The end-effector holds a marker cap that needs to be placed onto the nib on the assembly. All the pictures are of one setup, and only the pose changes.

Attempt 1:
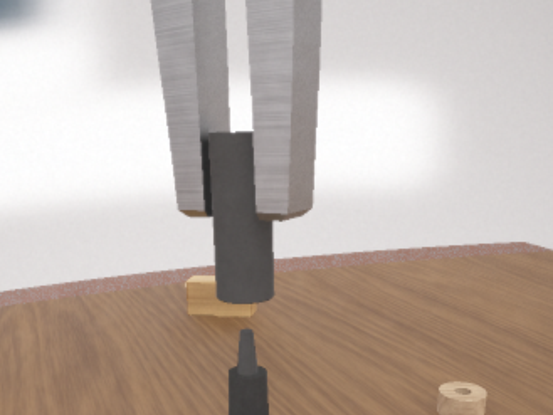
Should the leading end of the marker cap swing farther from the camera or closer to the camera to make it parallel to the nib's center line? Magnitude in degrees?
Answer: 0.0°

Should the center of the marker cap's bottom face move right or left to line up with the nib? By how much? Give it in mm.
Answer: 0 mm

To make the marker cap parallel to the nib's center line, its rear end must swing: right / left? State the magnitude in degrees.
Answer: 0.0°

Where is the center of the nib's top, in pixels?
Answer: [246, 330]

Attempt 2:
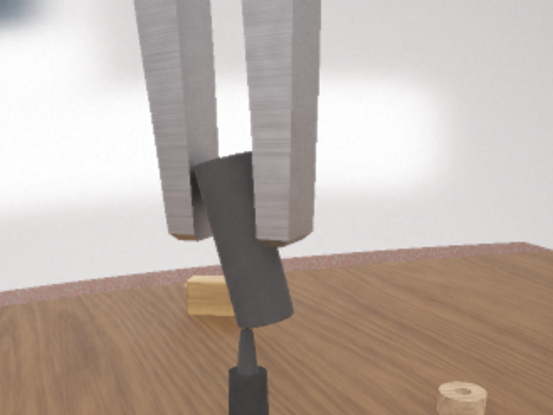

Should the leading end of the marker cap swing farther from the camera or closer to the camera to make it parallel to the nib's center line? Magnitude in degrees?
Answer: Farther, 5.5°

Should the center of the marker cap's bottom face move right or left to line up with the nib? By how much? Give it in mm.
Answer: Left, 4 mm

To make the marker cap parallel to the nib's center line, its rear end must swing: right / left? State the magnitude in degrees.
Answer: Right, 13.2°

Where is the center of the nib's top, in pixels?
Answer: [246, 330]

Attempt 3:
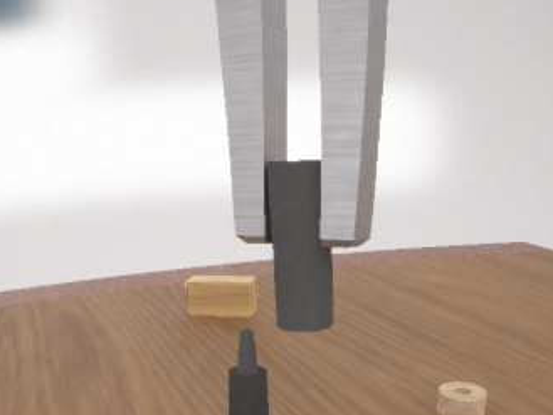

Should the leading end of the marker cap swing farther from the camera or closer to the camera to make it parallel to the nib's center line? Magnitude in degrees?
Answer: Farther, 2.1°

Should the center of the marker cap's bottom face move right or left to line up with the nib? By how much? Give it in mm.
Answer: Left, 13 mm

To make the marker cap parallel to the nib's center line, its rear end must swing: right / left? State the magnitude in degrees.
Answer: Right, 1.7°

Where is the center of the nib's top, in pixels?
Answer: [246, 330]

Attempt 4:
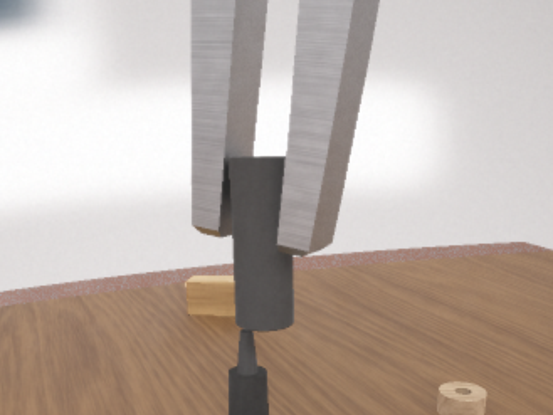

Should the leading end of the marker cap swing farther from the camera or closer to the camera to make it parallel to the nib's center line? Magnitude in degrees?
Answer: 0.0°

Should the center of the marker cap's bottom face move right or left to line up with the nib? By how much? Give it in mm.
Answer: Left, 4 mm

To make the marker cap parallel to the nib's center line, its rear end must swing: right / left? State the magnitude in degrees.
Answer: 0.0°

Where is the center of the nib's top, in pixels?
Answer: [246, 330]

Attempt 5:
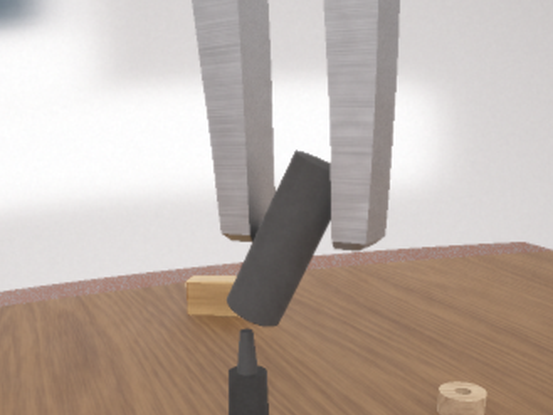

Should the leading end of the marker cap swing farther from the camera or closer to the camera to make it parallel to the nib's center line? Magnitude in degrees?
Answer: Closer, 9.1°

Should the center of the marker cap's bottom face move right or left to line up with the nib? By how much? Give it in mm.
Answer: Left, 1 mm

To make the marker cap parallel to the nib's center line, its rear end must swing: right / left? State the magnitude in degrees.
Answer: Left, 25.1°

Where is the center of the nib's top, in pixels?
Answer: [246, 330]

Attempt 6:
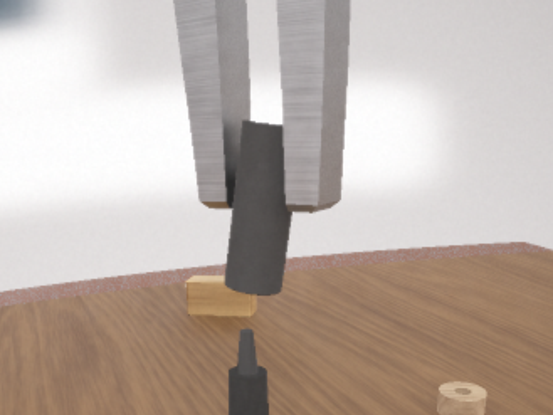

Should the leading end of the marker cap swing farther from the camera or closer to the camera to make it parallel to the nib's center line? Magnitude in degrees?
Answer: Closer, 1.4°

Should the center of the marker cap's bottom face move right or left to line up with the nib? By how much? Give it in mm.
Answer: Left, 2 mm

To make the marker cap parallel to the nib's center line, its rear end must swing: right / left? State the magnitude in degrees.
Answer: Left, 8.7°

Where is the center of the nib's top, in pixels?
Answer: [246, 330]

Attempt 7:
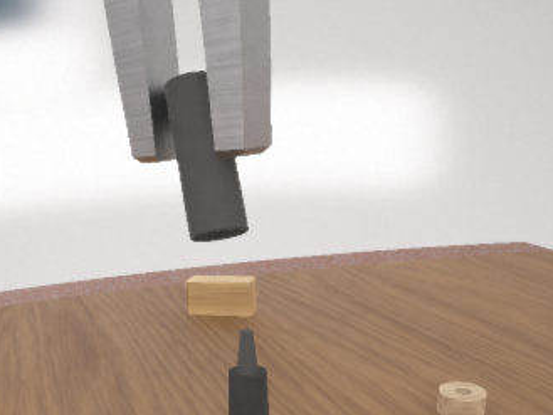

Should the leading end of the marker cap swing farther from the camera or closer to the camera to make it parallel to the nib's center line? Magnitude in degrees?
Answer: Farther, 18.5°

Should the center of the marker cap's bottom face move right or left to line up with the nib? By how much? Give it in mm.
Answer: Right, 5 mm

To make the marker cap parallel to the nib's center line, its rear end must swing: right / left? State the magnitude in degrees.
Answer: Right, 7.5°

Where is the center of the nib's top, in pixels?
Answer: [246, 330]

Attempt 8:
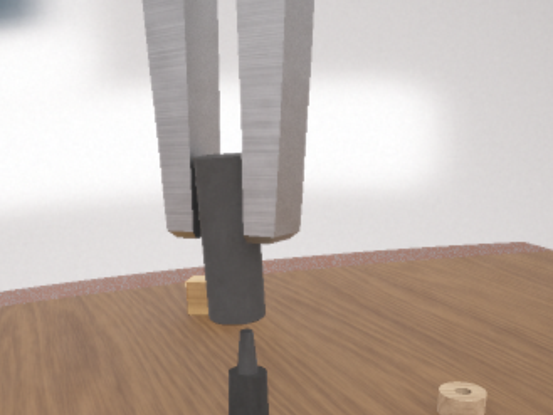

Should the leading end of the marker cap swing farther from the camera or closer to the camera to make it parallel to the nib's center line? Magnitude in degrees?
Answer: Closer, 2.5°

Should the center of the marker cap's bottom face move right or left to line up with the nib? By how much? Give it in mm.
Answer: Right, 2 mm

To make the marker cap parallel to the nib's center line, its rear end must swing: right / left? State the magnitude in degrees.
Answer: Right, 2.3°

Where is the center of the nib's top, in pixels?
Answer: [246, 330]
